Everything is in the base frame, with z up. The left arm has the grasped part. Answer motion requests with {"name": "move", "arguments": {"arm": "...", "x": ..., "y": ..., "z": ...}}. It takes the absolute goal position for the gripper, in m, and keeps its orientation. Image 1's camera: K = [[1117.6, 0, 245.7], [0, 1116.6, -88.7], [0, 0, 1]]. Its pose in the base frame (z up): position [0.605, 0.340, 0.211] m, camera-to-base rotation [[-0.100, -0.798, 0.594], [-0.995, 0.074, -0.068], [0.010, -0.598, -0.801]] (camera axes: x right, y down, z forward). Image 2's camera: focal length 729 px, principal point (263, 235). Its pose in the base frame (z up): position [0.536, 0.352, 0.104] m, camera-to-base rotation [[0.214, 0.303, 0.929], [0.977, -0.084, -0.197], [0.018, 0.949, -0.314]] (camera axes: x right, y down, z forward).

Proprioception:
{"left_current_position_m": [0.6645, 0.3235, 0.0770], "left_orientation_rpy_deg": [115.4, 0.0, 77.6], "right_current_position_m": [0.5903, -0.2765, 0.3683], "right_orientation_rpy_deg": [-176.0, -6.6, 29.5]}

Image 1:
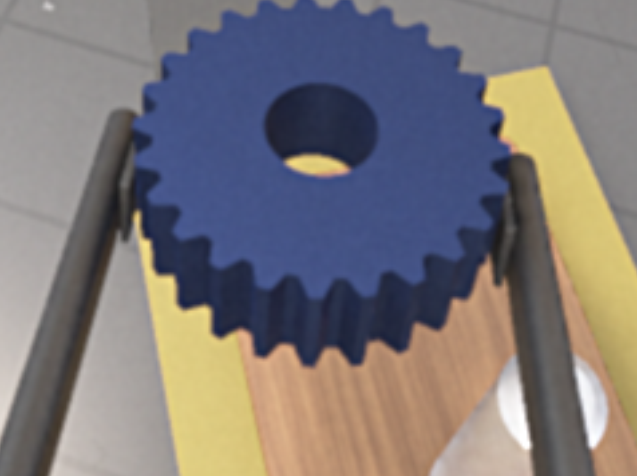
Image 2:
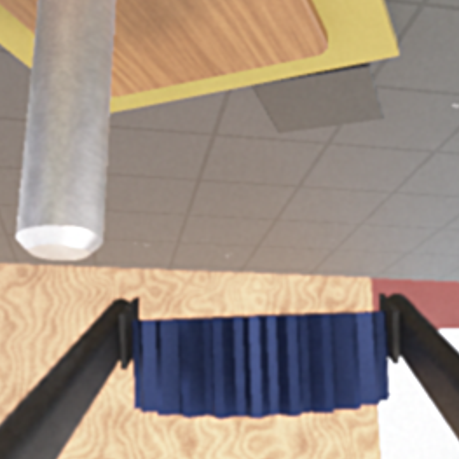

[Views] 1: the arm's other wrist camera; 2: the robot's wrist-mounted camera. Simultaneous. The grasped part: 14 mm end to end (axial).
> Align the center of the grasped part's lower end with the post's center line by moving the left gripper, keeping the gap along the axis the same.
{"name": "move", "arguments": {"arm": "left", "x": 0.6404, "y": 0.2976, "z": 0.0770}}
